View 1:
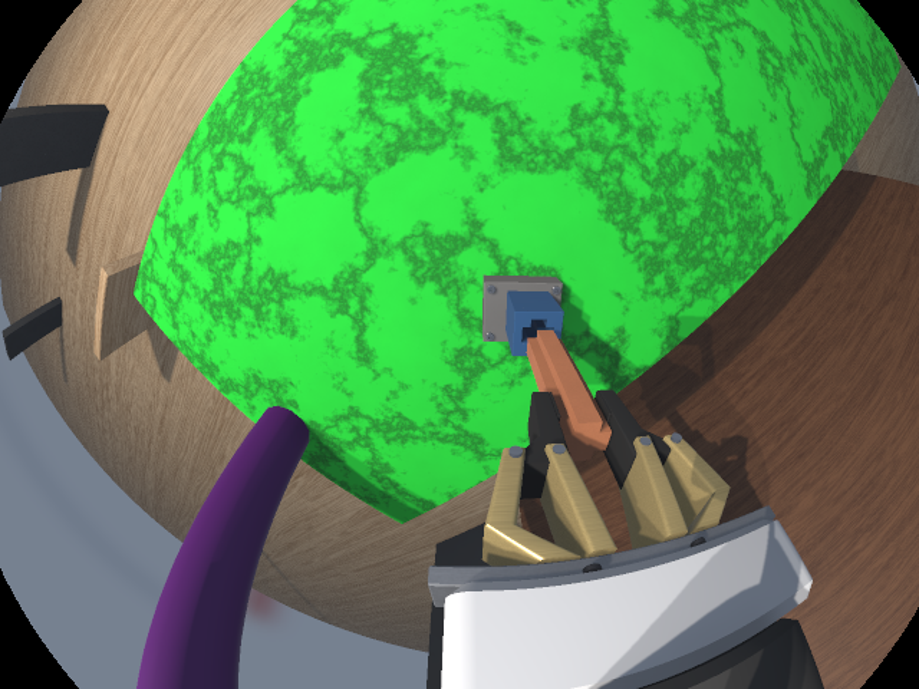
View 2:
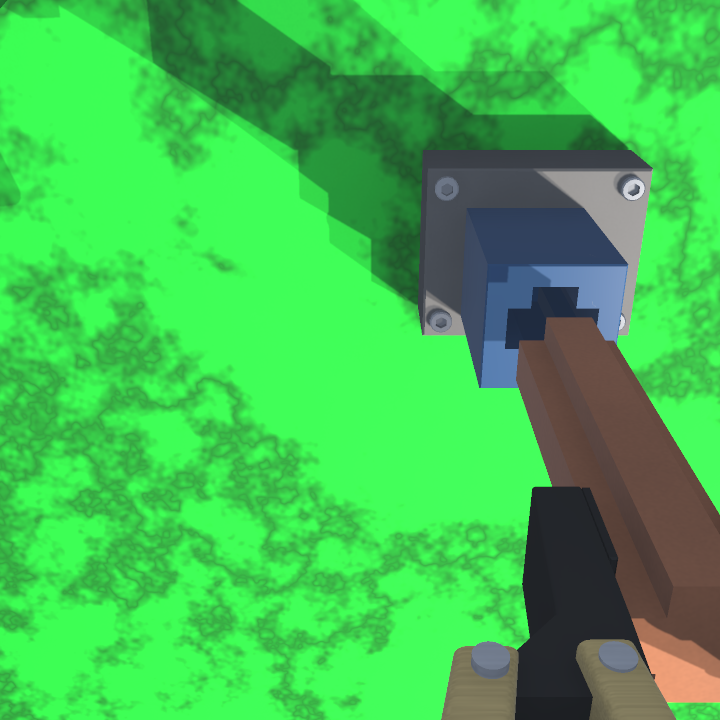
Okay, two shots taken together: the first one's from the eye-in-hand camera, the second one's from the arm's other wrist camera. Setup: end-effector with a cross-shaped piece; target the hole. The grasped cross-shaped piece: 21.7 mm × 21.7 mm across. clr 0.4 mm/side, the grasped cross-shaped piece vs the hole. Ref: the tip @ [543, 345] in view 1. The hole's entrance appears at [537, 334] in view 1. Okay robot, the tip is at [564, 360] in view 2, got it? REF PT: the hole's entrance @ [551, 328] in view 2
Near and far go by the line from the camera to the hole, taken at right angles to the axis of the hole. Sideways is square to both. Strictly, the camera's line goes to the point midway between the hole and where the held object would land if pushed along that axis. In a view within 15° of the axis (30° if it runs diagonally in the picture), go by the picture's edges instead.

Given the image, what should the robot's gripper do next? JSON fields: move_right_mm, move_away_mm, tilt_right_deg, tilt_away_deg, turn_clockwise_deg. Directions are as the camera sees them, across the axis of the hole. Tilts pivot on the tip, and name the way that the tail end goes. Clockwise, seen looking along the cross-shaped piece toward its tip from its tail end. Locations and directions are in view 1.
{"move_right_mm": -0.4, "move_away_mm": 0.0, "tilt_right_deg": 0, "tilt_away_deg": 0, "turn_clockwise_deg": 0}
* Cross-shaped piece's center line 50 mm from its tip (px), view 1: [562, 388]
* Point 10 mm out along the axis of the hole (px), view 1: [540, 340]
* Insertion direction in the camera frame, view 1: [0.00, -0.44, 0.90]
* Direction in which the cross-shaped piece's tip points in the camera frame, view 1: [0.00, -0.44, 0.90]
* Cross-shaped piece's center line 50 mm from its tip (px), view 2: [621, 482]
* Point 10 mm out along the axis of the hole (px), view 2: [559, 346]
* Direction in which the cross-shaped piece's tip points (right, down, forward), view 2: [0.00, -0.44, 0.90]
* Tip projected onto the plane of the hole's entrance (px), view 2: [549, 329]
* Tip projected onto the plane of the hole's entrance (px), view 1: [538, 334]
